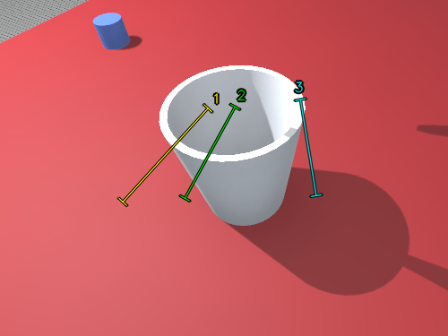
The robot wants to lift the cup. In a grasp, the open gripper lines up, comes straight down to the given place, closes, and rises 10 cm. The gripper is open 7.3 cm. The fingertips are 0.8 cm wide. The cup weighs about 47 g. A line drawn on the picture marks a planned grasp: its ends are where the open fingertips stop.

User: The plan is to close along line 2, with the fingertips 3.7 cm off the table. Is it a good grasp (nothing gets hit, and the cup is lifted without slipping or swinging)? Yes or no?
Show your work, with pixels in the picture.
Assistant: Open fingertips: [184, 198] and [235, 106]
Way in: clear.
The fingers overlap it by 3.5 cm from their tips.
Width at the pads: 6.5 cm
Once gripped, the pads press on it about 20° from head-on.
Weight: about 47 g
Center of mass: [241, 157], 1.7 cm horizontally from the middle of where it's gripped
The pads can hold that.
Answer: Yes
